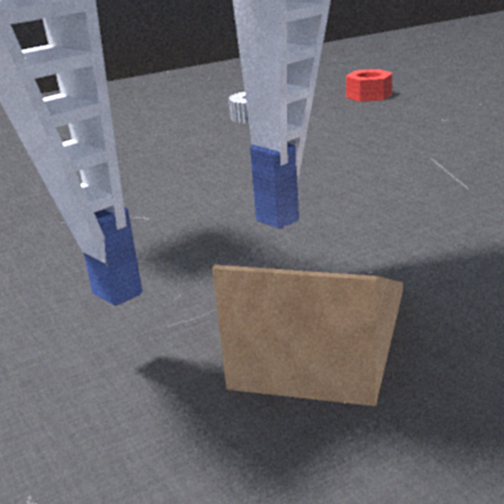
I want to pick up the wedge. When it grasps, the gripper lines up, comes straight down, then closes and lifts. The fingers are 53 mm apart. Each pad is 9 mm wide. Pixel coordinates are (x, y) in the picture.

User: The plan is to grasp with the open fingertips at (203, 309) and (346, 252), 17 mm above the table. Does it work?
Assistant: No
